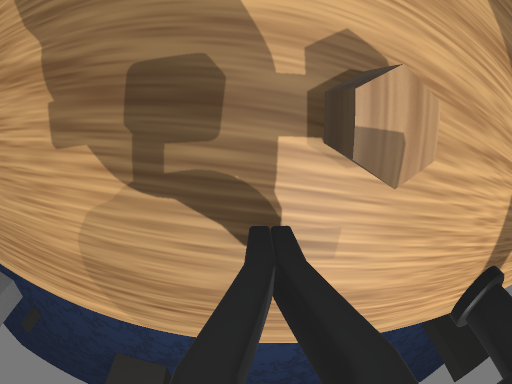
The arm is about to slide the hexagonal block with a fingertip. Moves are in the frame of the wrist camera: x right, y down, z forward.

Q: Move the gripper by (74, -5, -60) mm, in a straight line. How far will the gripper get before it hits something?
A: All the way

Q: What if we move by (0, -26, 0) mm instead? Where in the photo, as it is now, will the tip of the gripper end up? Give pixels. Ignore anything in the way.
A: (269, 189)

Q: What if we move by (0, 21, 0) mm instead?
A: (268, 287)
